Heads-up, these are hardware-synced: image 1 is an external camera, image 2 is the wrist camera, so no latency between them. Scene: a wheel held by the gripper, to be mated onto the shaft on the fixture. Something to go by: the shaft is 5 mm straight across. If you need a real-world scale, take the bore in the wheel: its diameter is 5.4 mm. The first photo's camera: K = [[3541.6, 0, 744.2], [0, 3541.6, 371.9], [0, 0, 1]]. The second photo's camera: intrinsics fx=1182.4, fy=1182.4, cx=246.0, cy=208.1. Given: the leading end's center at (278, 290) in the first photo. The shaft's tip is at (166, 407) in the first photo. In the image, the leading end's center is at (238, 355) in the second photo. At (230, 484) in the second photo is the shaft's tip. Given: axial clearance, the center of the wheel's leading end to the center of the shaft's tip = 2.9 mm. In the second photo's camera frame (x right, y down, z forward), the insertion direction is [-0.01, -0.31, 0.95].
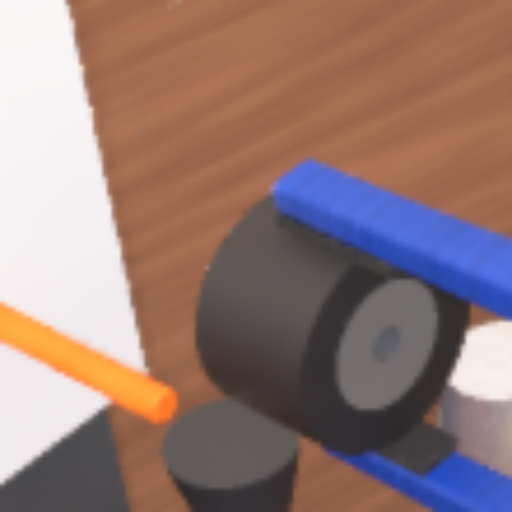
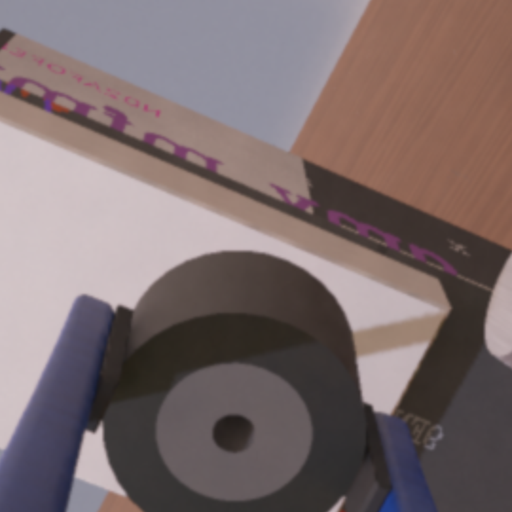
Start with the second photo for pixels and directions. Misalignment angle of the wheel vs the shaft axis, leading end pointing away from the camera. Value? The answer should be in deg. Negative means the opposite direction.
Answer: -1.0
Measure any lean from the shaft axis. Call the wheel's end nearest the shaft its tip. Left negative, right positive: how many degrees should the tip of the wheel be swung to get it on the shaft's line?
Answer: -2.0°
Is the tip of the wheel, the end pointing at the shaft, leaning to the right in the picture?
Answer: Yes
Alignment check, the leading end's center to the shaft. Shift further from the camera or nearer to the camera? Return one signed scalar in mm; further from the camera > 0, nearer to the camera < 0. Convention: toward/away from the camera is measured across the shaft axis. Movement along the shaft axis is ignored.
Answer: 22
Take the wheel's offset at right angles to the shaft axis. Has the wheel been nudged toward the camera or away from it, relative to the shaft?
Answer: Toward it
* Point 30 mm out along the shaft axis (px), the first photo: (326, 490)
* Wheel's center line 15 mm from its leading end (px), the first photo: (355, 328)
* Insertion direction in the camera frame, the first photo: [-0.79, -0.36, 0.50]
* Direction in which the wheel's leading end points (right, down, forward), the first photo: [-0.77, -0.36, 0.54]
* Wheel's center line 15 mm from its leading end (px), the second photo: (235, 409)
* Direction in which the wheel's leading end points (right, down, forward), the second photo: [0.02, -0.33, 0.94]
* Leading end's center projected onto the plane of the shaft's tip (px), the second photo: (238, 346)
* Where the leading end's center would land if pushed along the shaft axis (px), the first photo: (263, 283)
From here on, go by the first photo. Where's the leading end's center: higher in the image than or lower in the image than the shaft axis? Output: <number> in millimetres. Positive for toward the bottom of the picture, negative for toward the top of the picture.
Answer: -21
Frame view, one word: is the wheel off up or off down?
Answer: up
